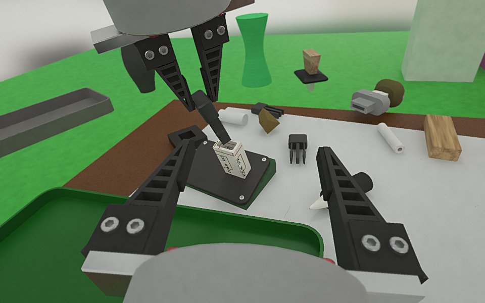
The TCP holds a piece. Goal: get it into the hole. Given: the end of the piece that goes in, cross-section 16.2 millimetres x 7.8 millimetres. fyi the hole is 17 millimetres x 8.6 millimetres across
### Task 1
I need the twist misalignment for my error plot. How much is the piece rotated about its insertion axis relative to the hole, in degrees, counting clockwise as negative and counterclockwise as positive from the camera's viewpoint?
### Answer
-31.4°

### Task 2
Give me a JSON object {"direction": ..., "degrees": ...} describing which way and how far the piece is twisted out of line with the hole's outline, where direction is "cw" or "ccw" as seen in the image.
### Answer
{"direction": "cw", "degrees": 31.4}

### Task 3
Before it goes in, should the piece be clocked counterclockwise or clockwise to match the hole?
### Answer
counterclockwise

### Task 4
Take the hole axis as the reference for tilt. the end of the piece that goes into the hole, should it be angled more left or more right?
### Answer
left
